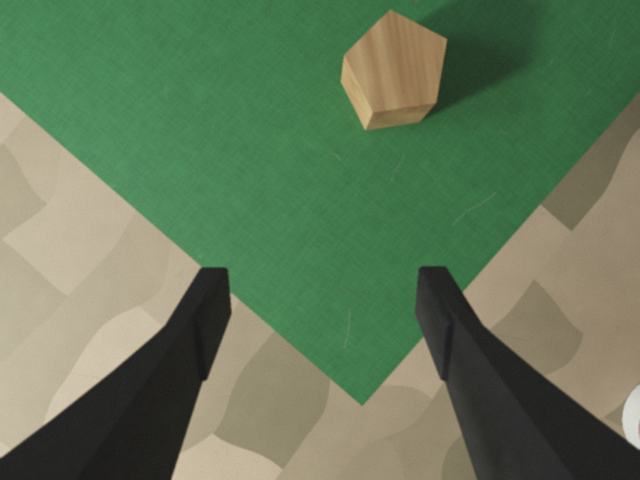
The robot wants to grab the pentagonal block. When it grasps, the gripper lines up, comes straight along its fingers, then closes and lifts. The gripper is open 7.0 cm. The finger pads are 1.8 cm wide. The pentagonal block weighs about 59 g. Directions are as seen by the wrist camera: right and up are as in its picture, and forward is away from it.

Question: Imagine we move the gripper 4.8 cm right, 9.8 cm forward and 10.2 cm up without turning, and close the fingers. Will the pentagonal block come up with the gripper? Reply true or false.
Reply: true

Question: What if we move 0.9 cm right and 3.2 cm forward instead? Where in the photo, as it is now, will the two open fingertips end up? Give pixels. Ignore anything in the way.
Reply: [265, 283] and [421, 282]

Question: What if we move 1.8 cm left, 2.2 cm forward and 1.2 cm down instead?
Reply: [198, 314] and [362, 314]

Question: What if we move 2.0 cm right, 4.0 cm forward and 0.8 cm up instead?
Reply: [290, 264] and [440, 264]

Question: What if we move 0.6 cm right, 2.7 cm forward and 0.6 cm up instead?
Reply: [257, 271] and [417, 270]

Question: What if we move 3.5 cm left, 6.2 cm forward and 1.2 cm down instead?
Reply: [186, 299] and [321, 299]

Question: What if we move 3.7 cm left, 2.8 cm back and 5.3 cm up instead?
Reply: [95, 133] and [318, 132]

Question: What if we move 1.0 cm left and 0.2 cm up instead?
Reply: [203, 287] and [388, 286]
